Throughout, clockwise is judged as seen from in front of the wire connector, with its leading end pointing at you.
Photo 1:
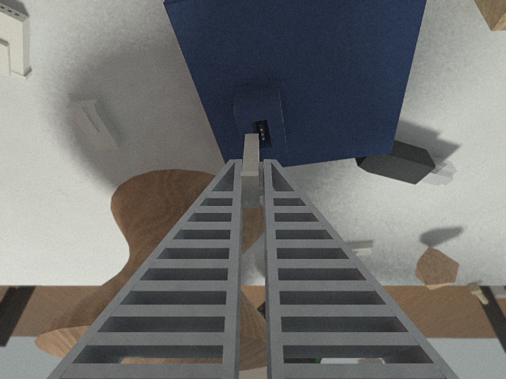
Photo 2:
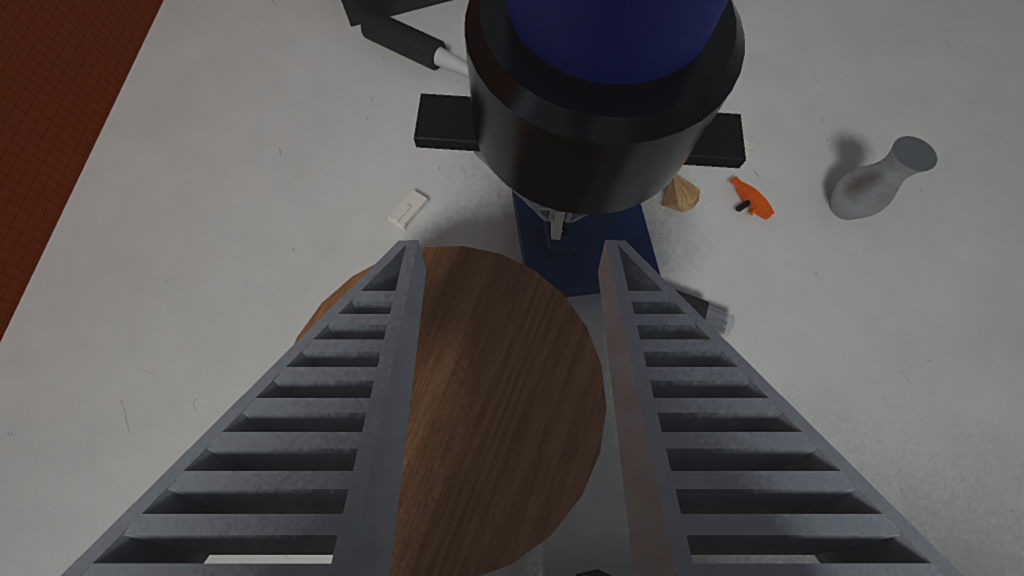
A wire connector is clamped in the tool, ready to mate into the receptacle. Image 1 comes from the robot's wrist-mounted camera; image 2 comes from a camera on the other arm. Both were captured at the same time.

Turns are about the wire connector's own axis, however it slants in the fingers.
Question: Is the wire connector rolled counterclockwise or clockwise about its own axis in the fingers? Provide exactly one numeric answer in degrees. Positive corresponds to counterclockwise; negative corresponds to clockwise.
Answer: -2

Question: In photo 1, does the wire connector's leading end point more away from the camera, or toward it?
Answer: Away

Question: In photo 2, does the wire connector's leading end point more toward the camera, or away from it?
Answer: Away

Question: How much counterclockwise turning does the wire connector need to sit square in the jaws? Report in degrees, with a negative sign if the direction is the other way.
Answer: 2
